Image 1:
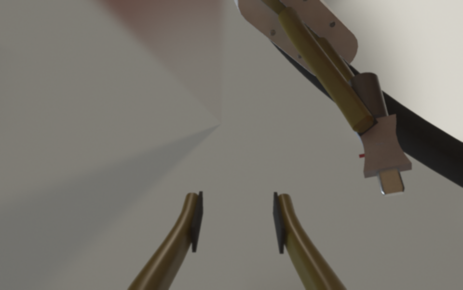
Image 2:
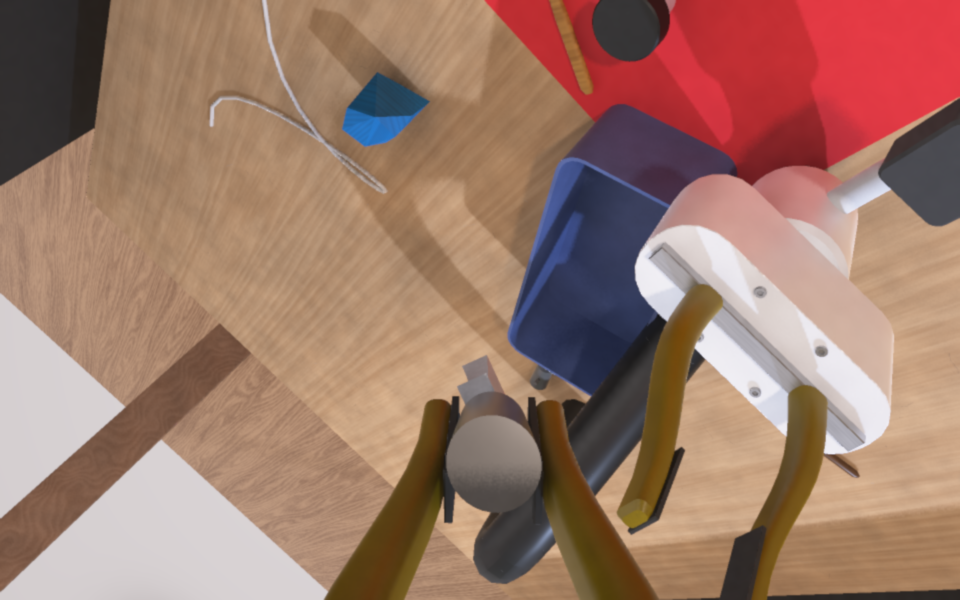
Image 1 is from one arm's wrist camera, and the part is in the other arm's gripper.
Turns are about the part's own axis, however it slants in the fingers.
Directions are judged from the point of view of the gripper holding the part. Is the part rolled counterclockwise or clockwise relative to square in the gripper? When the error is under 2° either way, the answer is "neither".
Counterclockwise
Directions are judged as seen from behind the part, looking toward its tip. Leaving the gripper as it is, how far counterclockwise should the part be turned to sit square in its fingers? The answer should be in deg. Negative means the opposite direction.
-25
